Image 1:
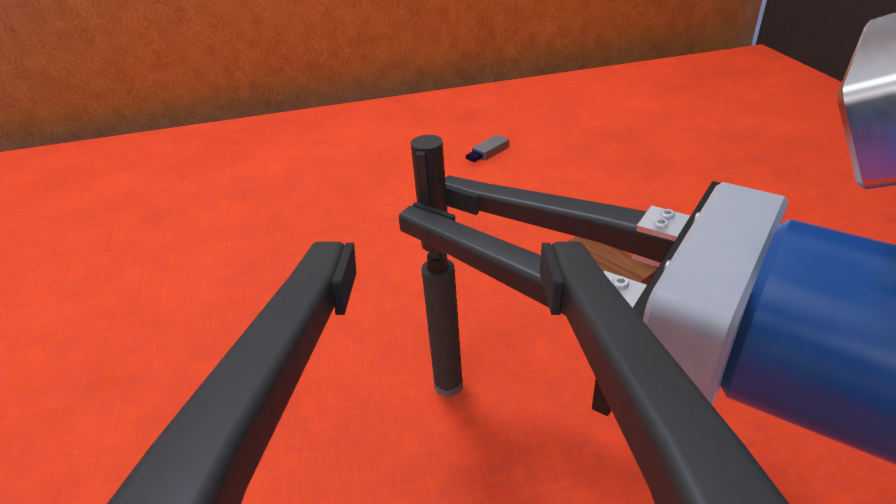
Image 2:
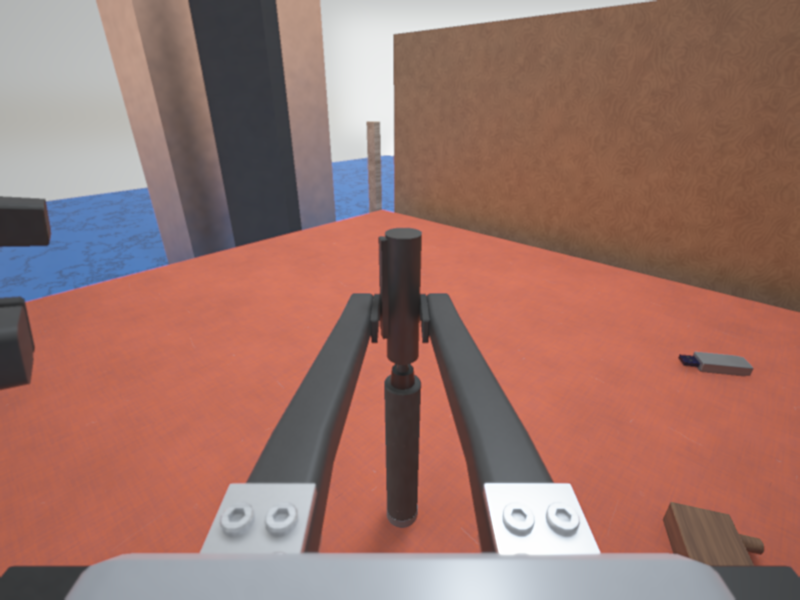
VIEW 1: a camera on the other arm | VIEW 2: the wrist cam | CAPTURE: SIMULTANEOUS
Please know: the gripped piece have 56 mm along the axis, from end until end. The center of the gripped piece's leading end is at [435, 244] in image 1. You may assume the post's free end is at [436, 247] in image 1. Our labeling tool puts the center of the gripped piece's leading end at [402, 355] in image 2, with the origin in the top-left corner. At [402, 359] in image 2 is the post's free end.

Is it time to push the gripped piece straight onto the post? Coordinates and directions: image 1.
Yes. It's lined up and straight, so slide it straight on.
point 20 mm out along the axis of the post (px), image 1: [433, 214]
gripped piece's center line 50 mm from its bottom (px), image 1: [427, 154]
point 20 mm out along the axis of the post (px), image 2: [402, 320]
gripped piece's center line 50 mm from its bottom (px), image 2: [403, 248]
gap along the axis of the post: 2.2 mm
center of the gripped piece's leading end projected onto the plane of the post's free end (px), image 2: [402, 359]
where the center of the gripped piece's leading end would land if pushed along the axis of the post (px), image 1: [436, 247]

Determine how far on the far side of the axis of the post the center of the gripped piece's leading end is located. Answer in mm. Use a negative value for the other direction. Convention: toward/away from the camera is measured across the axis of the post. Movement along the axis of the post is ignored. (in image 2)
0.0
